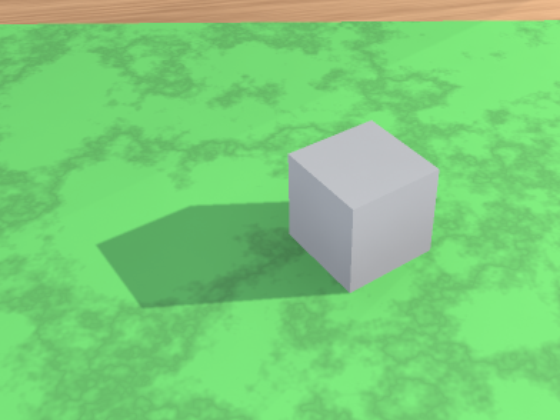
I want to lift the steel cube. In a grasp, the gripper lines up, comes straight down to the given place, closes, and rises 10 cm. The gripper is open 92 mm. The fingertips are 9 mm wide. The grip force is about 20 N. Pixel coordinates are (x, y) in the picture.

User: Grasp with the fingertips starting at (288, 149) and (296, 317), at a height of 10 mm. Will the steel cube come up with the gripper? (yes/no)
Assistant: no
